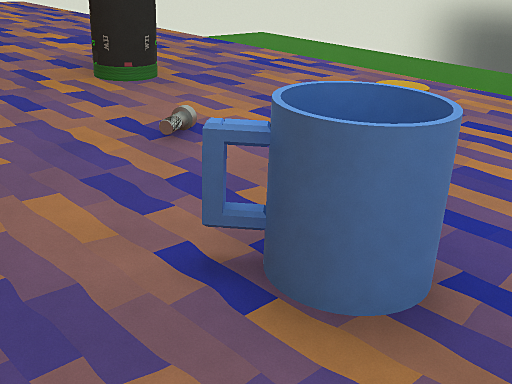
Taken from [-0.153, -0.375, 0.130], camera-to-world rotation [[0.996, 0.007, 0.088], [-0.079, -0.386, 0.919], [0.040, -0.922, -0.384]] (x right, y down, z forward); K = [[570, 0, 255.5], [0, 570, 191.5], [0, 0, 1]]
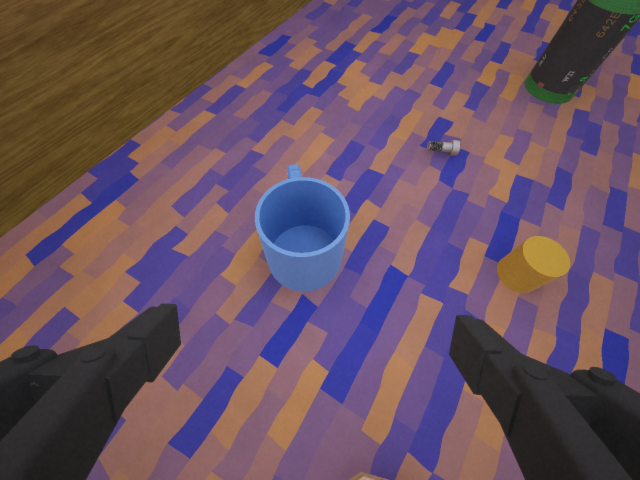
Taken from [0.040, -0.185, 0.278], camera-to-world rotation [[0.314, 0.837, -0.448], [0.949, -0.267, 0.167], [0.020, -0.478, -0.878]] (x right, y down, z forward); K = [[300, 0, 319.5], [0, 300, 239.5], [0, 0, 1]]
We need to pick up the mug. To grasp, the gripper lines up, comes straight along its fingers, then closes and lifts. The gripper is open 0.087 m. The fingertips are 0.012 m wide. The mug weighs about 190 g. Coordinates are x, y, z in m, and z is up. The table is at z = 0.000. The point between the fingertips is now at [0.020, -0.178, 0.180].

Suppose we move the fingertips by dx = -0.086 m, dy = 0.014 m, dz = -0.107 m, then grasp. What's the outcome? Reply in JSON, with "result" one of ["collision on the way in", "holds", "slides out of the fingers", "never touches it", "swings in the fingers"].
{"result": "slides out of the fingers"}
